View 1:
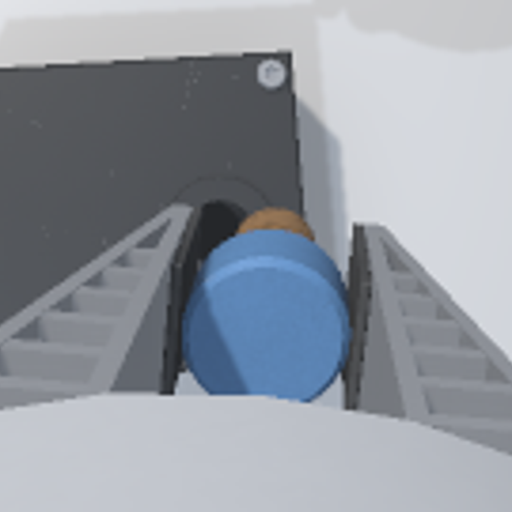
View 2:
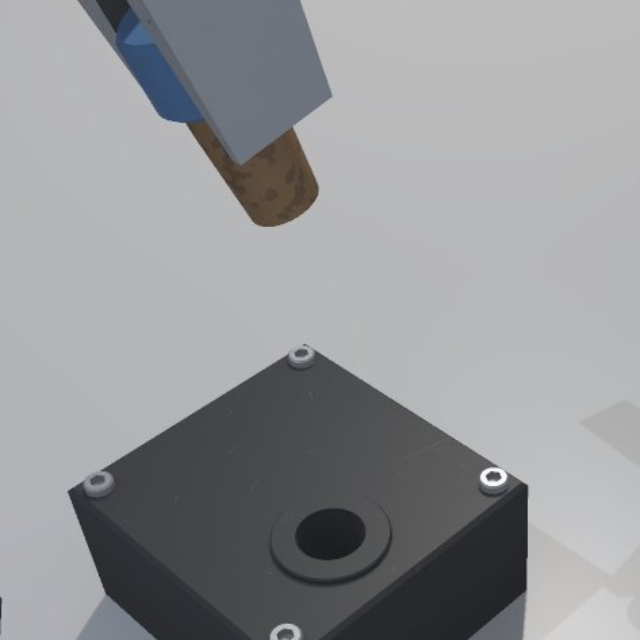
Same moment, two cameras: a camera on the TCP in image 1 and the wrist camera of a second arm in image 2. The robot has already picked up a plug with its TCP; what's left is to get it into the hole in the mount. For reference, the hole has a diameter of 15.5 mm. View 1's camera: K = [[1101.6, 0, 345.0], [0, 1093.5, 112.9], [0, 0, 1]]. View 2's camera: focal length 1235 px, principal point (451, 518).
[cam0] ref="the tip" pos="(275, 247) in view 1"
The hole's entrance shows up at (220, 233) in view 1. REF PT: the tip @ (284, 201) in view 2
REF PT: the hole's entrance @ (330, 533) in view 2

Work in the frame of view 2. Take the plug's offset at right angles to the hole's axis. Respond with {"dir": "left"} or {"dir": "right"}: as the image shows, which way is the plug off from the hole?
{"dir": "right"}
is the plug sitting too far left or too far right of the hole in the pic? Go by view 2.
too far right
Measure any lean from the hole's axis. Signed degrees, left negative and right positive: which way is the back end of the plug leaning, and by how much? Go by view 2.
-18°
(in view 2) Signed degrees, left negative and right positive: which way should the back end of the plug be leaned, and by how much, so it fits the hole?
+18°
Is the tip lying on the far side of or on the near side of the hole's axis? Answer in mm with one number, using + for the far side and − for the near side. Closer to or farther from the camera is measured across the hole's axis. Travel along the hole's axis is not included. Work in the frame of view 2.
-2
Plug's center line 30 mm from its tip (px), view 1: (267, 320)
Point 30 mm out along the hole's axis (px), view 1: (230, 237)
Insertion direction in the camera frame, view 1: [-0.18, 0.08, 0.98]
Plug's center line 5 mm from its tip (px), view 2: (271, 177)
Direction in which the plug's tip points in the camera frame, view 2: [0.34, 0.60, 0.73]
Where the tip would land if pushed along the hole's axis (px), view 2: (336, 540)
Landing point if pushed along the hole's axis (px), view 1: (231, 234)
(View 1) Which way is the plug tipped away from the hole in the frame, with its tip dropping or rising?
rising
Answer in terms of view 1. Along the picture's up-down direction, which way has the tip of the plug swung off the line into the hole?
Upward
